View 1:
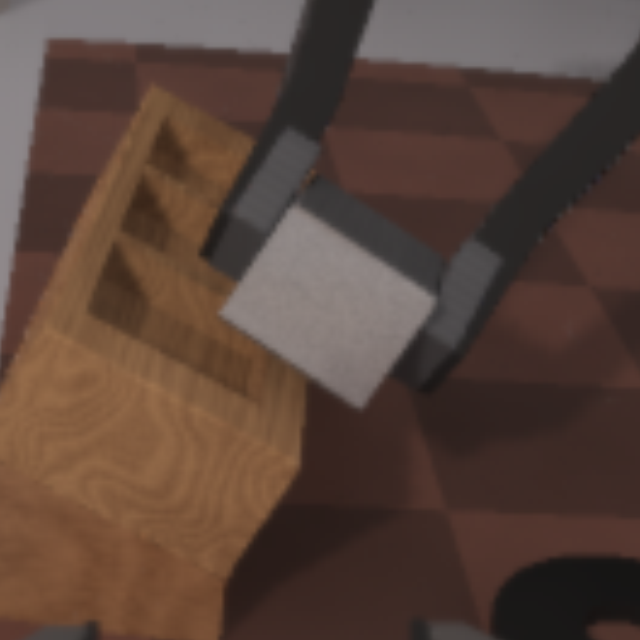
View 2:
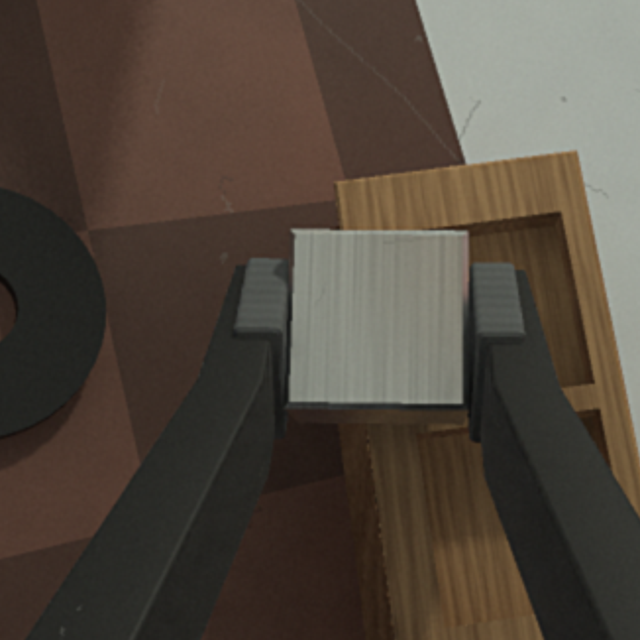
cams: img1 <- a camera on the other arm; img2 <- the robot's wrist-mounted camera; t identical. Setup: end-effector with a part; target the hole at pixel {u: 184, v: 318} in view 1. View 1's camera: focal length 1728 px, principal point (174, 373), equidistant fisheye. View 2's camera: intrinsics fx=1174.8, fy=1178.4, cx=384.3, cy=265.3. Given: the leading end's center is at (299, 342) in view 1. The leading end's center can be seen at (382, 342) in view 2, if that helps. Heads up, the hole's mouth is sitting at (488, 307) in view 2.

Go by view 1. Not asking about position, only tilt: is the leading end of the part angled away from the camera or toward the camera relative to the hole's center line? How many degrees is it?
Toward, 4°
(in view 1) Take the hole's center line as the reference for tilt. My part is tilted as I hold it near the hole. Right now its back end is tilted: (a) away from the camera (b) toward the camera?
a
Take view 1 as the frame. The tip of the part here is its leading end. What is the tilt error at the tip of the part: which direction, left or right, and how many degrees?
Left, 2°
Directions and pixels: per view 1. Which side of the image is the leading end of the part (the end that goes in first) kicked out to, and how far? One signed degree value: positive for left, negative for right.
2°
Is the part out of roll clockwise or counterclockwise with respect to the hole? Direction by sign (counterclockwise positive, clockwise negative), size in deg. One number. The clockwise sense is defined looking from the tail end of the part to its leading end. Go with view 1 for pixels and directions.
-9
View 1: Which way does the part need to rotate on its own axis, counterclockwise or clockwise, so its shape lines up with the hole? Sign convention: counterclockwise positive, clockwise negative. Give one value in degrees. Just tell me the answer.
9
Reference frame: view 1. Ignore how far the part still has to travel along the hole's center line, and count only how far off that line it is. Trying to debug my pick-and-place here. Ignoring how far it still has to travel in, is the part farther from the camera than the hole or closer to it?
Farther
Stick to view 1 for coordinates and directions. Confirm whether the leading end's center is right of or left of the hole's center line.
Right
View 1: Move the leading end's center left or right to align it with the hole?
Left
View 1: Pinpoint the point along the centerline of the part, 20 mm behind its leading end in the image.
(364, 247)
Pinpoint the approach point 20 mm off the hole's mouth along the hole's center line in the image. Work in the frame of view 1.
(242, 222)
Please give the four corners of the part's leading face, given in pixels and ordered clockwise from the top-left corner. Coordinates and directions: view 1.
(249, 280), (371, 361), (353, 408), (221, 320)
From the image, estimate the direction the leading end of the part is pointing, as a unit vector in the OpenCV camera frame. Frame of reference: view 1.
[-0.51, 0.78, 0.37]
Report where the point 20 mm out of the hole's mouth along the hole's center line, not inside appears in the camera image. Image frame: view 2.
(498, 274)
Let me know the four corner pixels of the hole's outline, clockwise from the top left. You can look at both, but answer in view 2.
(386, 234), (561, 211), (595, 383), (412, 408)
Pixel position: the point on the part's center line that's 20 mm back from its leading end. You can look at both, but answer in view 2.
(377, 321)
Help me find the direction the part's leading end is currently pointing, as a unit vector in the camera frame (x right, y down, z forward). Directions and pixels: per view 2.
[0.04, 0.23, 0.97]
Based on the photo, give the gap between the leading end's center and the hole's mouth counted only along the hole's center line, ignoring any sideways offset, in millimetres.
4.3 mm
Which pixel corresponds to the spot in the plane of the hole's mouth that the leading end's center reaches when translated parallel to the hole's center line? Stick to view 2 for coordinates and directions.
(383, 348)
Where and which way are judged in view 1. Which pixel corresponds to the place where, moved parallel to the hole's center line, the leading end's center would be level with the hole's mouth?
(287, 361)
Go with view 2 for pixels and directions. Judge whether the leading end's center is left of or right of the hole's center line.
Left
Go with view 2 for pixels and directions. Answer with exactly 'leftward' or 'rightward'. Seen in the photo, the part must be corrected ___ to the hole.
rightward
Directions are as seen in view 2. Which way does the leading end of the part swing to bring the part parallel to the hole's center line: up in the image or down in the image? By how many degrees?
Down, 4°
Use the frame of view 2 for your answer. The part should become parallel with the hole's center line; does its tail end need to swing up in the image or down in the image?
Up
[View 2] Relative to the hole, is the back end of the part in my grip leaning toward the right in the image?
No
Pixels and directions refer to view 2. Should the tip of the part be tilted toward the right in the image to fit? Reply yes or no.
no
